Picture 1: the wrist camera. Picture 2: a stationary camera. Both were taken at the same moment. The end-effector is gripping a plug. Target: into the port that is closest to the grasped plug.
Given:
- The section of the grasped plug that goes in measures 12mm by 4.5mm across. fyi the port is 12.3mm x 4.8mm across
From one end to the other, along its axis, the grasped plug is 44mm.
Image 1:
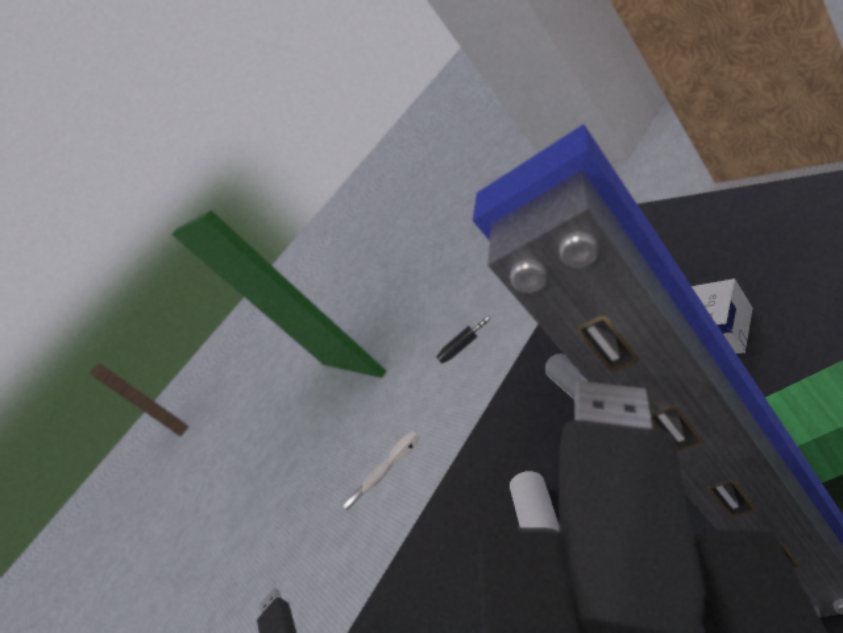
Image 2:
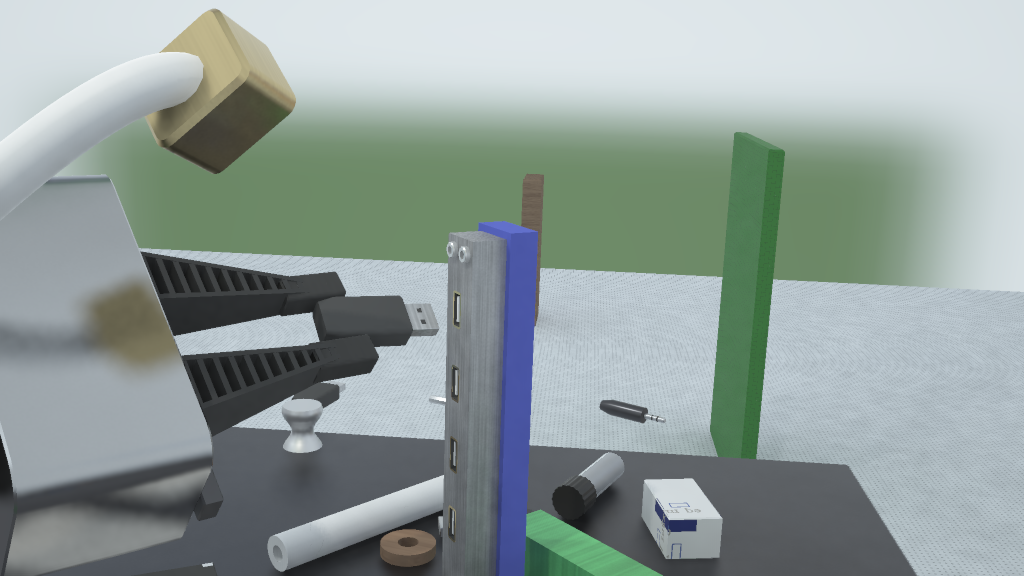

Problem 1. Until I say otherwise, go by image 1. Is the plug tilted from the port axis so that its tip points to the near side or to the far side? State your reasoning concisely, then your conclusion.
Tip at [609, 393]
30 mm back along its center line: [623, 541]
If it were straight, that would be at [629, 549]
The difference has a component of 7.3 px to the near side
At about 3.72 px/mm, that's 7.3 / 3.72 = 2.0 mm
Its rear end leans asin(2.0 / 30) = 4° that way, so its tip points to the far side
Answer: Far side
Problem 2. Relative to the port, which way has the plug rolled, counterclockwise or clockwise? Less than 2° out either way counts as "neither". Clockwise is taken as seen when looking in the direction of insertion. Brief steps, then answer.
Across its tip, its midline runs from [575, 389] to [643, 396]
Matched to the port, that would run from [592, 371] to [625, 413]
So it's rolled about 52° counterclockwise
Answer: Counterclockwise
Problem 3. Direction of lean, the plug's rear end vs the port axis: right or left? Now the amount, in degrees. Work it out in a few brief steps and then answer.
Tip at [609, 393]
30 mm back along its center line: [623, 541]
If it were straight, that would be at [629, 549]
The difference has a component of 4.9 px left
At about 7.34 px/mm, that's 4.9 / 7.34 = 0.7 mm
Its rear end leans asin(0.7 / 30) = 1° that way, so its tip points right
Answer: Left, 1°
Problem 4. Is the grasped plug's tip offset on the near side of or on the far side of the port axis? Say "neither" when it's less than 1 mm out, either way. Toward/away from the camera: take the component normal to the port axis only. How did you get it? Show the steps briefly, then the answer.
Image 1: tip at [609, 393], port at [608, 344]
Image 2: tip at [433, 319], port at [456, 309]
Let g be the gap along the axis, d the offset away from image 1's camera, and s the offset to the right in image 1
s ≈ -0.9 mm
In image 1 it looks 8.7 mm out along the axis: 0.69 g + 0.73 d = 8.7
In image 2 it looks 2.6 mm across the axis (down is positive): 0.77 d + 0.63 s = 2.6
Solving: g = 8.3 mm, d = 4.1 mm
Answer: Far side
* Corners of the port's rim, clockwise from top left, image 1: [579, 329], [603, 318], [635, 359], [612, 369]
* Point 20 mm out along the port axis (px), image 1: [619, 428]
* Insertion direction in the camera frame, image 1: [0.14, -0.63, 0.76]
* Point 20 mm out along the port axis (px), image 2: [407, 314]
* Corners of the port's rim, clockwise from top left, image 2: [454, 292], [460, 295], [459, 327], [453, 324]
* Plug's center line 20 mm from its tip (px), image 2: [383, 321]
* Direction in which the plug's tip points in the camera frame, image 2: [0.86, -0.01, 0.51]
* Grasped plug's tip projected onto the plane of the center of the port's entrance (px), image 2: [453, 317]
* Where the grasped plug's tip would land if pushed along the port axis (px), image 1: [605, 360]
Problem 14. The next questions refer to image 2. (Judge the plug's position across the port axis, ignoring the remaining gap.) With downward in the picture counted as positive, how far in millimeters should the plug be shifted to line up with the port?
-2.6 mm
